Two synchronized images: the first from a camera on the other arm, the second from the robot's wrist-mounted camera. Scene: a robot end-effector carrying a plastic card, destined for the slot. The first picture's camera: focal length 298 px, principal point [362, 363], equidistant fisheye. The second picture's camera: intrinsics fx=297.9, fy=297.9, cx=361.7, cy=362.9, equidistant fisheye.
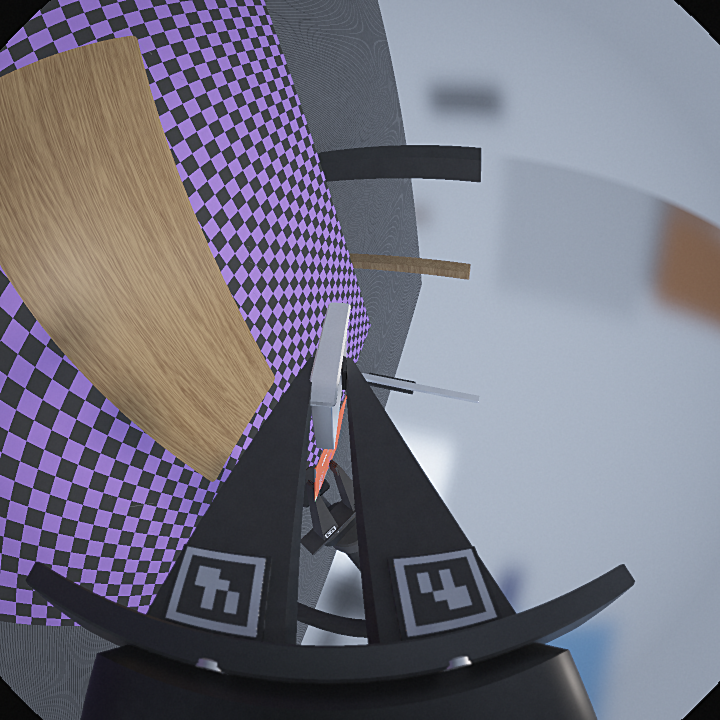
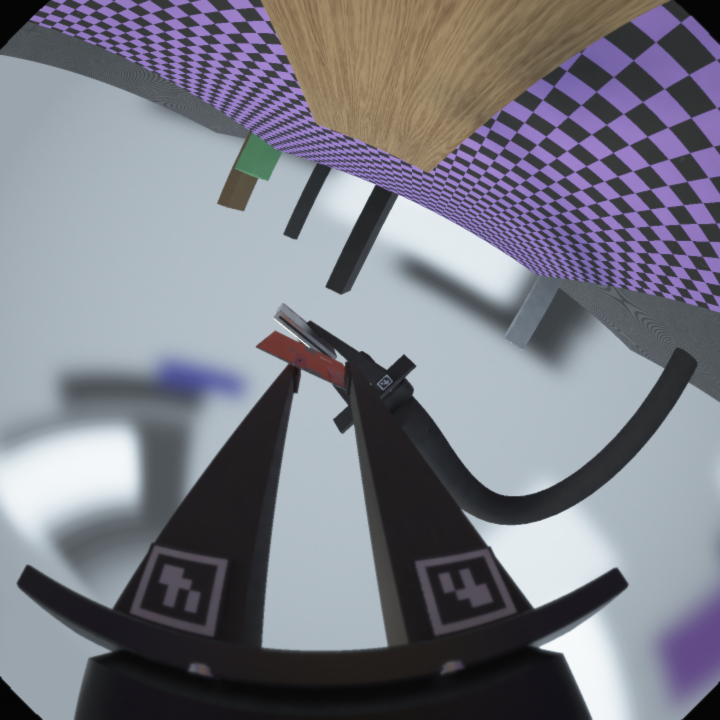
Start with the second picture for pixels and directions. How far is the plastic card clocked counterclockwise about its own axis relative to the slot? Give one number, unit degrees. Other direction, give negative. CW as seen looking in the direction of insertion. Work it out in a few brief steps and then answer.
Across its tip, its midline runs from [276, 331] to [340, 362]
Matched to the slot, that would run from [281, 324] to [335, 369]
So it's rolled about 13° counterclockwise
=> 13

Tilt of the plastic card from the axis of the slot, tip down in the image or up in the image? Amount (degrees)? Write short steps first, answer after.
Tip at [308, 347]
50 mm back along its center line: [310, 359]
If it were straight, that would be at [309, 370]
The difference has a component of 10.9 px up in the image
At about 1.72 px/mm, that's 10.9 / 1.72 = 6.3 mm
Its tail end leans asin(6.3 / 50) = 7° that way, so its tip points down in the image
=> down, 7°

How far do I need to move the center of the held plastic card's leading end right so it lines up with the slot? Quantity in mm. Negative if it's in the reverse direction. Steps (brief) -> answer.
Tip at [308, 347], slot at [305, 337]
Gap along the axis ≈ 28.8 mm
Pushed straight in, it lands at [308, 338]
Its miss has a component of 2.7 px right
Scale that way ≈ 1.24 px/mm
Offset = 2.7 / 1.24 = 2.2 mm
=> -2.2

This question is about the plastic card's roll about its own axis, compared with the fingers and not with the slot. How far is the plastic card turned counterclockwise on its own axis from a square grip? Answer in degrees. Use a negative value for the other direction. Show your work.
Across its tip, its midline runs from [276, 331] to [340, 362]
Square in the fingers, that would run from [273, 346] to [344, 348]
So it's rolled about 24° clockwise
=> -24

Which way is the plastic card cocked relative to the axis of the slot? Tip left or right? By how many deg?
left, 1°

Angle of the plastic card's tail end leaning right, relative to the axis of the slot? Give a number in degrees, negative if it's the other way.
1
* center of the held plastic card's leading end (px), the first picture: [331, 429]
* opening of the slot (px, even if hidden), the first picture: [332, 397]
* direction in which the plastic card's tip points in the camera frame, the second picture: [-0.19, -0.18, 0.96]
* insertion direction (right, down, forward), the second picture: [-0.18, -0.31, 0.93]
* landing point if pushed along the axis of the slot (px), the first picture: [330, 400]
